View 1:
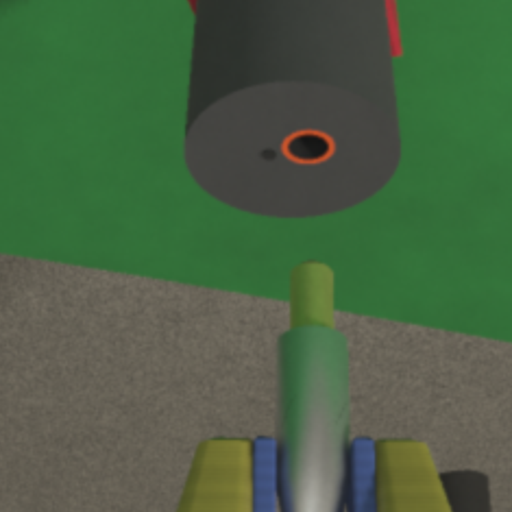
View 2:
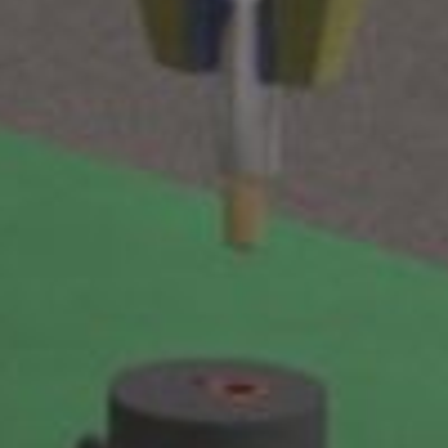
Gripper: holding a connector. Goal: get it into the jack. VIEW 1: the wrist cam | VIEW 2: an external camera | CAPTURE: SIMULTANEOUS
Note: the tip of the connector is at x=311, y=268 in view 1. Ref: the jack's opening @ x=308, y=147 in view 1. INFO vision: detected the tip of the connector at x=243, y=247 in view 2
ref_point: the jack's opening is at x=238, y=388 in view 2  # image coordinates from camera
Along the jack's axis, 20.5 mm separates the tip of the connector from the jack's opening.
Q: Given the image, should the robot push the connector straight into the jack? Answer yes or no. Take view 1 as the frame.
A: Yes. It's lined up and straight, so slide it straight in.
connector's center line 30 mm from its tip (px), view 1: x=312, y=489
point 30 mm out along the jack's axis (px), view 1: x=312, y=334
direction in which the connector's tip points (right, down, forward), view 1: [0.01, -0.89, 0.45]
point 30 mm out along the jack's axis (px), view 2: x=244, y=181
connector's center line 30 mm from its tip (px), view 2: x=249, y=36
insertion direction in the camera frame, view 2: [-0.02, 0.98, 0.19]
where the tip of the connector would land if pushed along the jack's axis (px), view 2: x=239, y=388
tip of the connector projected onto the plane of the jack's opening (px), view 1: x=308, y=146

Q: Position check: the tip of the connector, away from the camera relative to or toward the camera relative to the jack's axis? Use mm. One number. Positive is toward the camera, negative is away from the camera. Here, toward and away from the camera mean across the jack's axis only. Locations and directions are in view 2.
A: -0.1

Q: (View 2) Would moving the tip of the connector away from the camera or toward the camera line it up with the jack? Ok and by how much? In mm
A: toward, 0.1 mm

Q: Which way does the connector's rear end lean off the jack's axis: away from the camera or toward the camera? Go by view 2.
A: away

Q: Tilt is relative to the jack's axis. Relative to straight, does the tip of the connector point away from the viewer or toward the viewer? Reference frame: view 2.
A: toward
